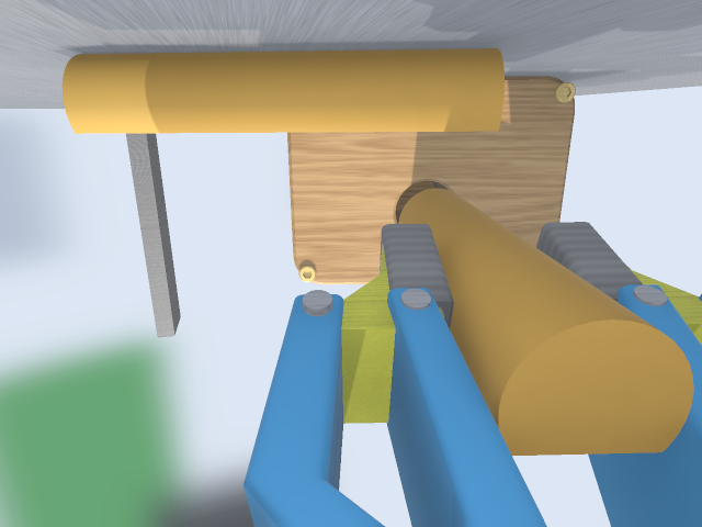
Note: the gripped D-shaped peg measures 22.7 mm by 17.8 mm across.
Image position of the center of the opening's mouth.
x=426, y=212

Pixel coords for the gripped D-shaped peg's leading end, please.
x=434, y=224

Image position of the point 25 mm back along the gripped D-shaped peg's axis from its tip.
x=452, y=245

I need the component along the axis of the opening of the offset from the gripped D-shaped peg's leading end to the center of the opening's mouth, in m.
0.0267

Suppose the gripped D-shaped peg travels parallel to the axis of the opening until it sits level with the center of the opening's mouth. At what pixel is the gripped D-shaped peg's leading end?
x=420, y=208

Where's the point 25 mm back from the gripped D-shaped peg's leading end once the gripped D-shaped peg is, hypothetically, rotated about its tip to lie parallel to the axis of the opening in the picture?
x=452, y=244

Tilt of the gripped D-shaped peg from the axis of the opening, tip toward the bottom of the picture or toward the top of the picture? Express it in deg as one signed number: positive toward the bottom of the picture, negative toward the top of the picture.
-0.4

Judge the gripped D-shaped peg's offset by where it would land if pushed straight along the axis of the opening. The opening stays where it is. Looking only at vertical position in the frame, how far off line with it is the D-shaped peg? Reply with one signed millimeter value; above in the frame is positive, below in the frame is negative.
+1.4 mm

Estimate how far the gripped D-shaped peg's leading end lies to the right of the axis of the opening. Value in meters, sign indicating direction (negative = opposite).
-0.0023

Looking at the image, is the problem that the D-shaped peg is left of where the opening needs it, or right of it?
It's left of it.

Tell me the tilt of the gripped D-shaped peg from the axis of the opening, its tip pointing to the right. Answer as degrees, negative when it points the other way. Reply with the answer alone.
-0.2
